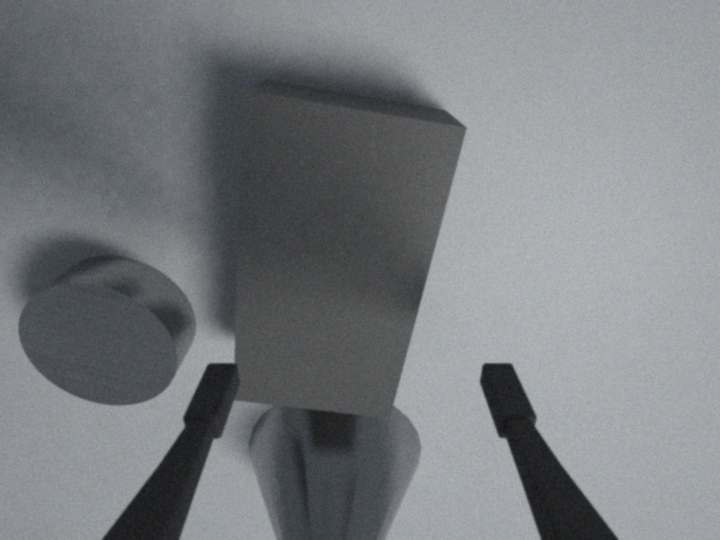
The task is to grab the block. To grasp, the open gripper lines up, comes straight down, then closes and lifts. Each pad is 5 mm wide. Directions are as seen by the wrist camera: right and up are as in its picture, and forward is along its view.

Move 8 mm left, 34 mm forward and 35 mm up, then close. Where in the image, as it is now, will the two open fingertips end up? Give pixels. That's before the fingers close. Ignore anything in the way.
(242, 249) and (429, 249)

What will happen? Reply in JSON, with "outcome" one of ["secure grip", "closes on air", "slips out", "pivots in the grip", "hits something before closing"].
{"outcome": "secure grip"}
